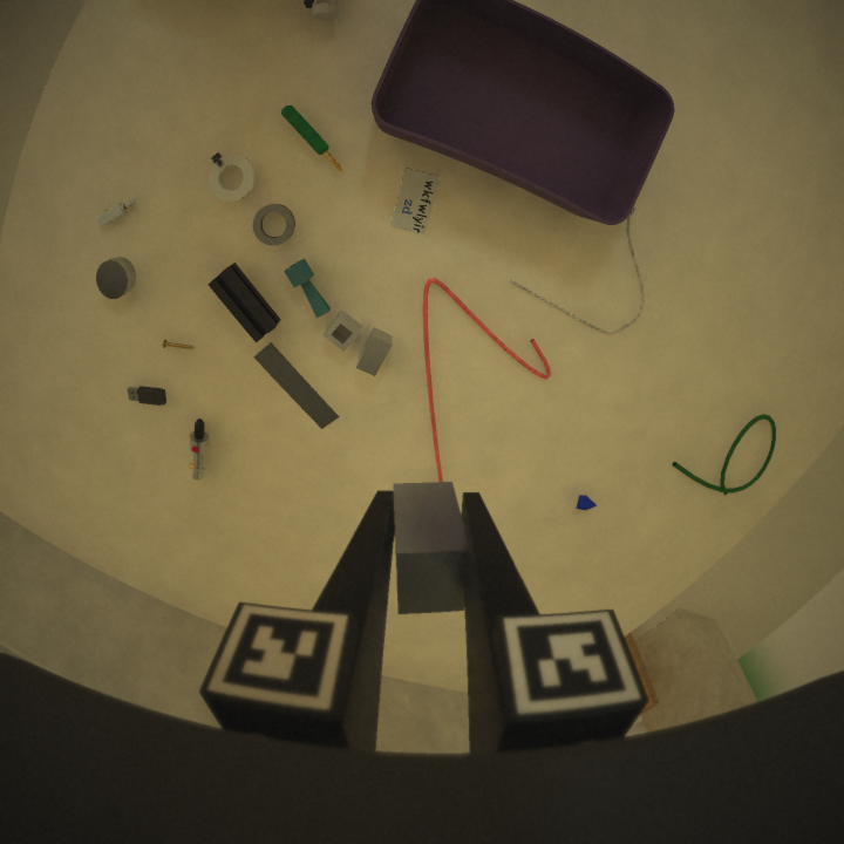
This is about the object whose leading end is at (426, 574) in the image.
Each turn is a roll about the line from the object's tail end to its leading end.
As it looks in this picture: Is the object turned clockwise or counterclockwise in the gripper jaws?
Counterclockwise

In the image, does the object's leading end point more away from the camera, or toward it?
Away
